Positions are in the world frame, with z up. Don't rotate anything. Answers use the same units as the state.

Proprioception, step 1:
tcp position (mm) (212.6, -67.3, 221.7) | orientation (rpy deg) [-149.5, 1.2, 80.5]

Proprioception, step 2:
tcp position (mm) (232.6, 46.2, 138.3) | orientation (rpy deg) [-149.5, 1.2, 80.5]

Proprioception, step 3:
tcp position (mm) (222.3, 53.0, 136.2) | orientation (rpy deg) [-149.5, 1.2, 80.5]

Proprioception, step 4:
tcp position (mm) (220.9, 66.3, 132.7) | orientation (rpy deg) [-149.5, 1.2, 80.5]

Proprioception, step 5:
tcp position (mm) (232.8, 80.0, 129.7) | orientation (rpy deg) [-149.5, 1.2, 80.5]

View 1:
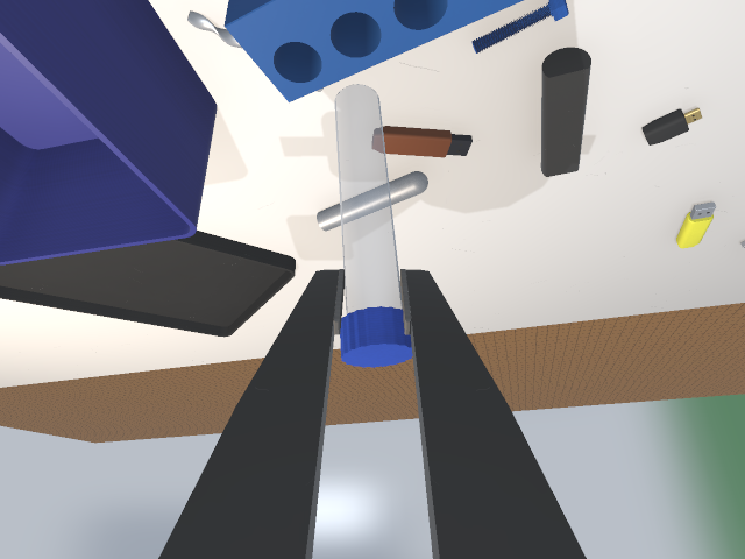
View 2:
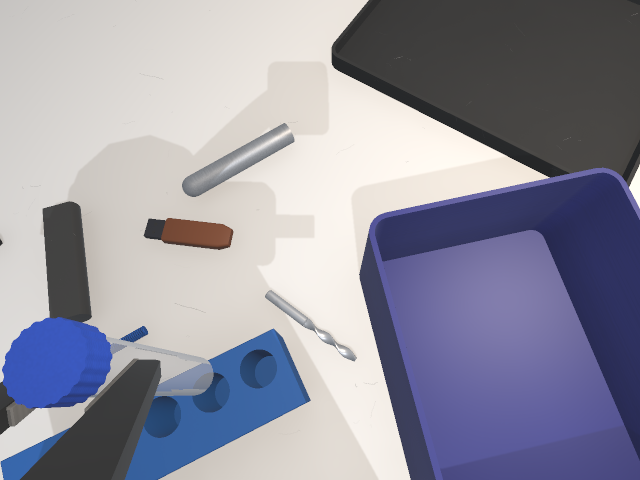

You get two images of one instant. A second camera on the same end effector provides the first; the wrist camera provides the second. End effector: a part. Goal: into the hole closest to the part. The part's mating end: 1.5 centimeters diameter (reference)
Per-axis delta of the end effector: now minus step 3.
(10.5, 27.0, -6.5)

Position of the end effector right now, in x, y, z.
(232.8, 80.0, 129.7)

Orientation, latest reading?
[-149.5, 1.2, 80.5]
